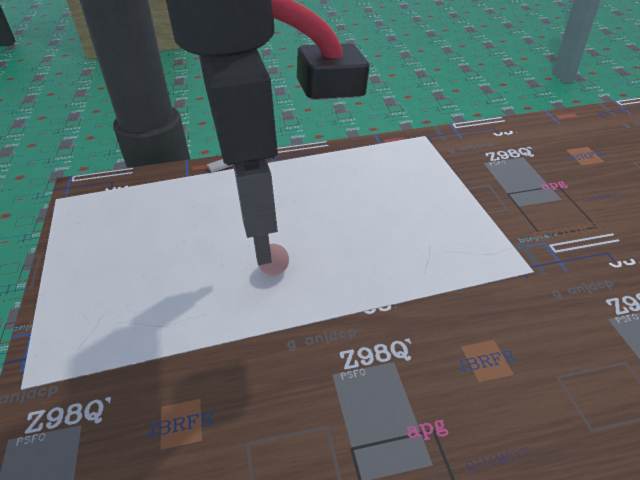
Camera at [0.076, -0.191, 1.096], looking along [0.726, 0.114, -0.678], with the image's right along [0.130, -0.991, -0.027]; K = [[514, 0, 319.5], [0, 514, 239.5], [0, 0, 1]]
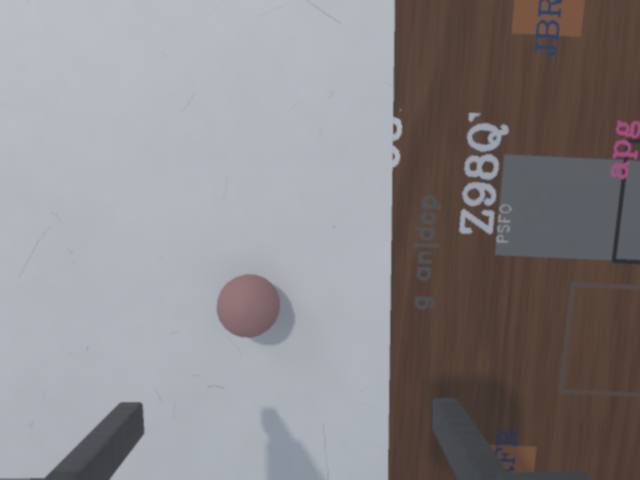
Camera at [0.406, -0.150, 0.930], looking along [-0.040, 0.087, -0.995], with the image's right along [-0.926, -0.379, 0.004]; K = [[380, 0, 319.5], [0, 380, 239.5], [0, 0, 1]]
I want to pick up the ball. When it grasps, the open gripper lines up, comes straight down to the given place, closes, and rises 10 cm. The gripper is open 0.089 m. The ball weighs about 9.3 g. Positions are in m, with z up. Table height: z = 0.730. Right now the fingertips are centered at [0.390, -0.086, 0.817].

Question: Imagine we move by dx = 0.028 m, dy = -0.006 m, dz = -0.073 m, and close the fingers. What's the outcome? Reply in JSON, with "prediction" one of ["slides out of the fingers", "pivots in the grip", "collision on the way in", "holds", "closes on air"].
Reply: {"prediction": "holds"}
